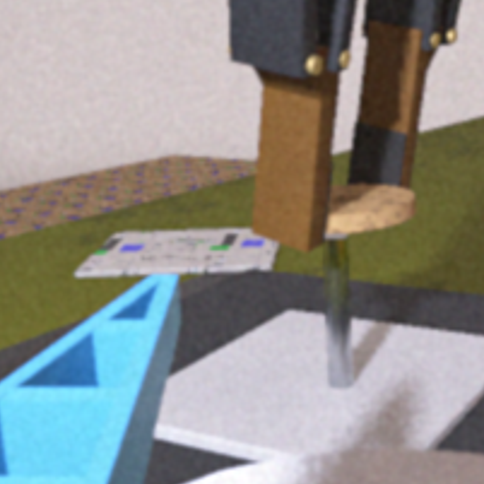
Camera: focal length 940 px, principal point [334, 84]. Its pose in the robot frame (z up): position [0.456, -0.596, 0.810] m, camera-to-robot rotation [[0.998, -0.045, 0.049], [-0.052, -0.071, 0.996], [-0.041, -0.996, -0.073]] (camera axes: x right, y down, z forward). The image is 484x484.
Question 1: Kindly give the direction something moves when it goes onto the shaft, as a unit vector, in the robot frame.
[0.00, 0.00, -1.00]
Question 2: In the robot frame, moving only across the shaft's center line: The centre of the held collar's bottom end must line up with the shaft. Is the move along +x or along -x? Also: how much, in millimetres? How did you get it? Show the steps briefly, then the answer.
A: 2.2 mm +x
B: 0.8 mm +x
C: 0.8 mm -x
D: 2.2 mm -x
Move right ≈ -2.2 mm, along [1.00, -0.05, 0.00]
Move to the far side ≈ 0.2 mm, along [0.05, 1.00, 0.00]
x: -2.2 × 1.0 + 0.2 × 0.05 = -2.2 mm
So: D
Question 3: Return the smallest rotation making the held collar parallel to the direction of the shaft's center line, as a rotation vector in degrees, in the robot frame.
[0, 1, 0]
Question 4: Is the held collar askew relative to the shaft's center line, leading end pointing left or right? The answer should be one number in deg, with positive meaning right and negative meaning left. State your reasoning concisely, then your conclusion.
Leading end at [341, 216]
10 mm back along its center line: [338, 183]
If it were straight, that would be at [339, 183]
The difference has a component of 0.8 px left
At about 3.28 px/mm, that's 0.8 / 3.28 = 0.2 mm
Its back end leans asin(0.2 / 10) = 1° that way, so its leading end points right
So: 1
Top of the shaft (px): [334, 235]
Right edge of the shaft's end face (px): [347, 235]
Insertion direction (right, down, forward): [0.04, 1.00, 0.07]
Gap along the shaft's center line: 6.0 mm
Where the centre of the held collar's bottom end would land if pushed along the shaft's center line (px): [341, 235]
